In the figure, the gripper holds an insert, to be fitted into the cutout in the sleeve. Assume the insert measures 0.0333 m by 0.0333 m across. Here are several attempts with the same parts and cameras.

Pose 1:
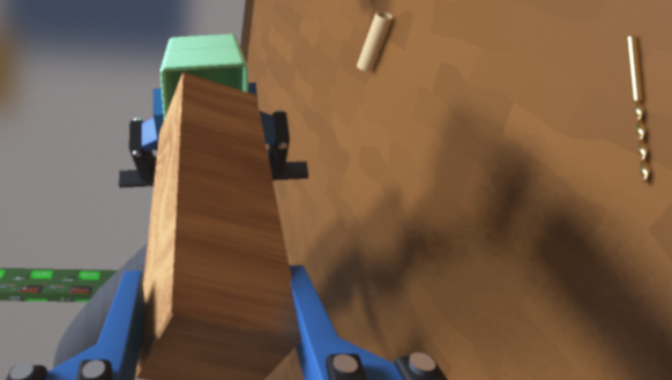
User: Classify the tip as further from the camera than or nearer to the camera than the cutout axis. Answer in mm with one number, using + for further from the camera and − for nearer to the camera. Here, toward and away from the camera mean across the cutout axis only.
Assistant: 0.1
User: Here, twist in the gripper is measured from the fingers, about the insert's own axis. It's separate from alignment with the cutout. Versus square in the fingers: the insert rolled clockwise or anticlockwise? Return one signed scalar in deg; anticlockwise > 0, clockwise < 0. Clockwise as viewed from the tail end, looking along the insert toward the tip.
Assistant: -23
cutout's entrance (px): [205, 106]

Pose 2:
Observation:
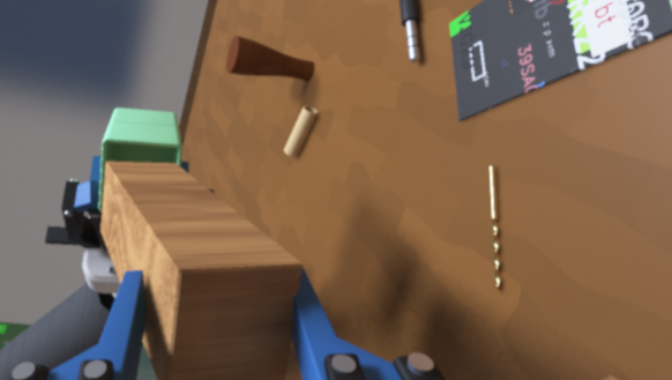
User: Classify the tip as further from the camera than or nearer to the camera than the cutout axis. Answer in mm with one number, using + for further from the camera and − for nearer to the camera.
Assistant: 3.0
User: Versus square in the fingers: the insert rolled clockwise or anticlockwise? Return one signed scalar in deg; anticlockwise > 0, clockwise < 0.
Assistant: -10
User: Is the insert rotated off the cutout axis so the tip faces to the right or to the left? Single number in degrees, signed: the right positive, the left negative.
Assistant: -14
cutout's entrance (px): [140, 179]

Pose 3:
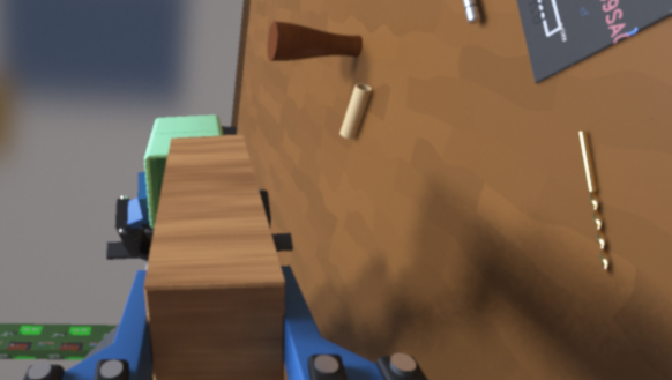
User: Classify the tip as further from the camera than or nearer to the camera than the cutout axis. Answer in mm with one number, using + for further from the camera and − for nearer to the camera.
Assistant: -11.8
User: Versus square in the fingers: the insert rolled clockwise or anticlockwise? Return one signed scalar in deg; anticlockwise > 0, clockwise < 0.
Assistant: 0
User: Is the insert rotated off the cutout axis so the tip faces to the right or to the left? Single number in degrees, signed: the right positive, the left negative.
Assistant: 1
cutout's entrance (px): [187, 191]

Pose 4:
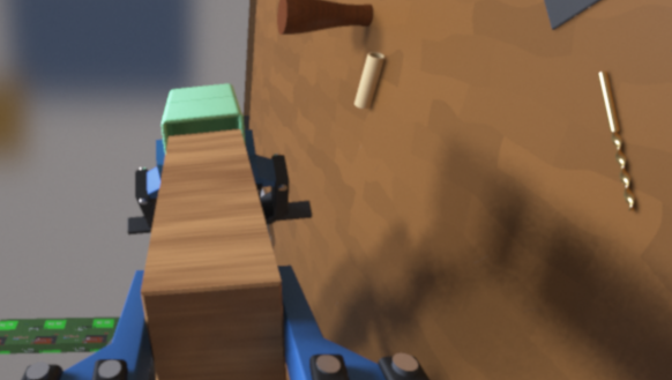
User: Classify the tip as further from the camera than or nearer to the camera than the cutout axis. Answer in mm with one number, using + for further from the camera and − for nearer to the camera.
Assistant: 2.0
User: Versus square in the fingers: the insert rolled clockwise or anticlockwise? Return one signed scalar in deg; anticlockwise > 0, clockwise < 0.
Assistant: 3
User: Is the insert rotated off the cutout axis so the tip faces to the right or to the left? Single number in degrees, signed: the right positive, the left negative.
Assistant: 0
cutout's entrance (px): [205, 154]
